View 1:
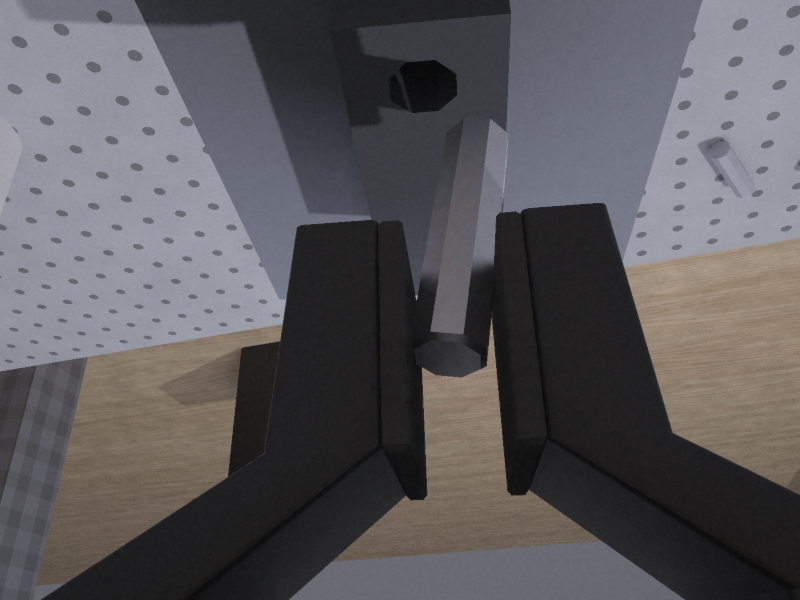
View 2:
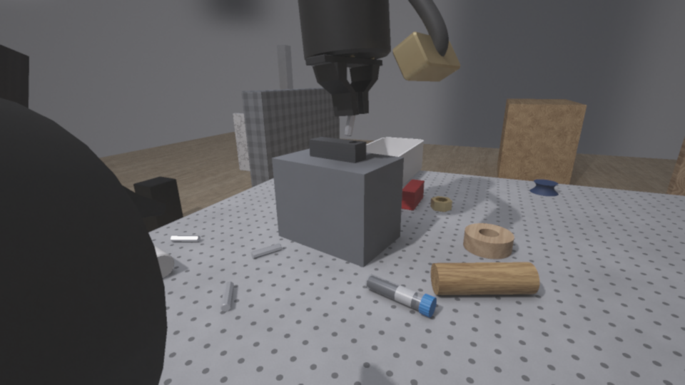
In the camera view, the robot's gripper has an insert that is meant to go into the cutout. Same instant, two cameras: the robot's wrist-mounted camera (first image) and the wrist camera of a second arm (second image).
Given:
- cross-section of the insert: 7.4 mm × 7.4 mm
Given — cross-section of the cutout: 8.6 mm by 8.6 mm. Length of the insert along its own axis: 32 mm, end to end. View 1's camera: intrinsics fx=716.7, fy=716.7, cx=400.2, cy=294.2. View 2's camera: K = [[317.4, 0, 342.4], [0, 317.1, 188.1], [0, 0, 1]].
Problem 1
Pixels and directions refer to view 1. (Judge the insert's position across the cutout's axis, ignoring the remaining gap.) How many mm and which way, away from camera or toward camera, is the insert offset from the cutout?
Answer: 2 mm away from the camera.
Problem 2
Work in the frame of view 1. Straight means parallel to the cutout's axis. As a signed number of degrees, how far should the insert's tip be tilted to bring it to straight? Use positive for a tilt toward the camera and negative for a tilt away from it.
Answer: +7°
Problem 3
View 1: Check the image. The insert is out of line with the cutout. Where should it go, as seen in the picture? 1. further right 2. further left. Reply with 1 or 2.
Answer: 2
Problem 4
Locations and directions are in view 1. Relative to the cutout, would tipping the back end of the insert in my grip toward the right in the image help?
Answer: Yes
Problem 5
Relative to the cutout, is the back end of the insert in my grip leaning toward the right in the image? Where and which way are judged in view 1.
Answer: No
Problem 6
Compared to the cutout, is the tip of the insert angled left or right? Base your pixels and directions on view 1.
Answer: Right.
